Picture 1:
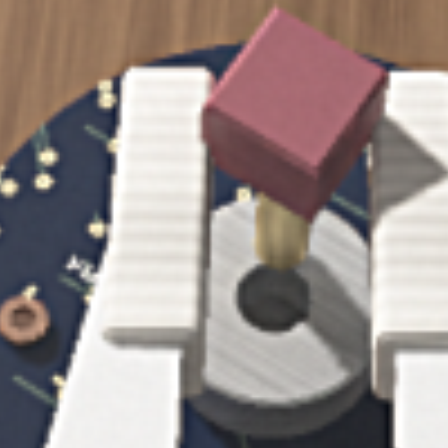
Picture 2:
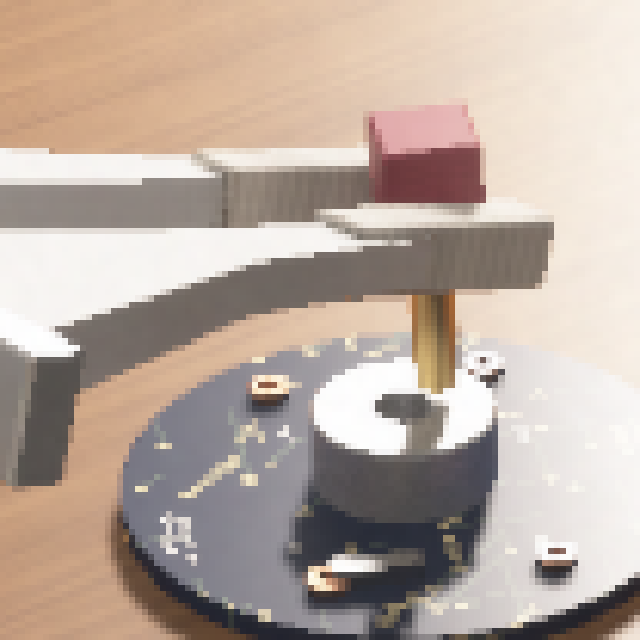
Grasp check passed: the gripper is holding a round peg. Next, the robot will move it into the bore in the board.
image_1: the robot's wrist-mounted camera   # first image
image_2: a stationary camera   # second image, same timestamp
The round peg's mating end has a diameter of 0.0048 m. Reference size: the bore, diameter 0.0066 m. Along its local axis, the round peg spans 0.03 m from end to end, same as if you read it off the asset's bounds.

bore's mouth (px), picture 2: [403, 406]
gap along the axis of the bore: 1 mm
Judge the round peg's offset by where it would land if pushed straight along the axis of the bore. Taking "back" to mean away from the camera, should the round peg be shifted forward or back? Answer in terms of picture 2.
forward
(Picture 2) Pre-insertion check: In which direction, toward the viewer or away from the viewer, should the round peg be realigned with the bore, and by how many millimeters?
Toward the viewer, 3 mm
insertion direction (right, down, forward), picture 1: [-0.06, 0.48, 0.87]
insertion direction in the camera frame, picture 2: [-0.01, 0.88, 0.47]
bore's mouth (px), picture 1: [274, 297]
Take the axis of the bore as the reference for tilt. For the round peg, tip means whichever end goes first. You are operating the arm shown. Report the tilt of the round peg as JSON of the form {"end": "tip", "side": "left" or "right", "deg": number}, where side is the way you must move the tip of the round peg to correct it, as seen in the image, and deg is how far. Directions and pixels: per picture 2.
{"end": "tip", "side": "left", "deg": 2.1}
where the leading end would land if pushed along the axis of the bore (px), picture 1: [280, 251]
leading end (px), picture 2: [437, 381]
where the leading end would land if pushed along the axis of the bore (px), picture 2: [437, 393]
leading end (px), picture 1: [281, 244]
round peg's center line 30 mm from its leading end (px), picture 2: [423, 131]
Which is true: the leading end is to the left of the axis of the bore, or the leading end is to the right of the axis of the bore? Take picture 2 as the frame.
right
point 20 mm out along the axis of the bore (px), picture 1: [286, 196]
